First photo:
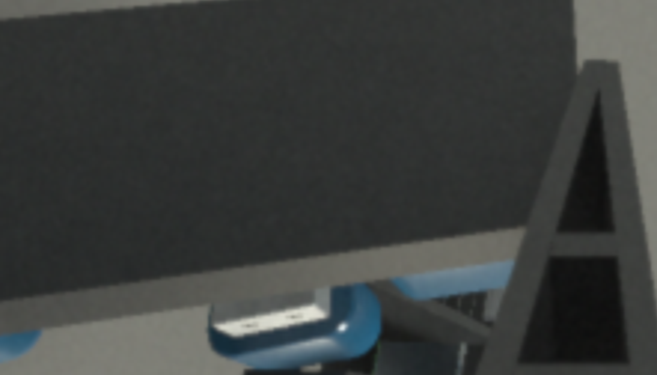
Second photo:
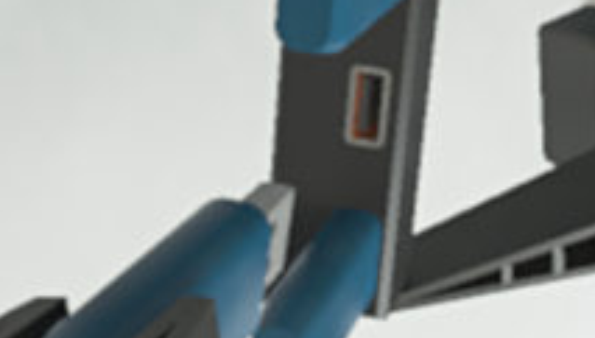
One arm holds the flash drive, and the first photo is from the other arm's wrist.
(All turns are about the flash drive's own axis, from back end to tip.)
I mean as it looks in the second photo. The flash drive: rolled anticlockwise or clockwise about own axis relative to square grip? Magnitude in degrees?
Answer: 13 degrees clockwise
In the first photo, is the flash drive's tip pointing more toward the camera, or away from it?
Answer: Toward
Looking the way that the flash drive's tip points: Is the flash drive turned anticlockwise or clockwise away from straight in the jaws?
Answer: Clockwise
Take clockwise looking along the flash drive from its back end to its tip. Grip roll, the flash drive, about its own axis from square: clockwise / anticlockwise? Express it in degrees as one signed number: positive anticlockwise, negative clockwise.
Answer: -13
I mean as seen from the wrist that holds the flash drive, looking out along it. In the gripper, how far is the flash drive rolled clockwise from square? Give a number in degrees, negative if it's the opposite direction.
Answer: 13
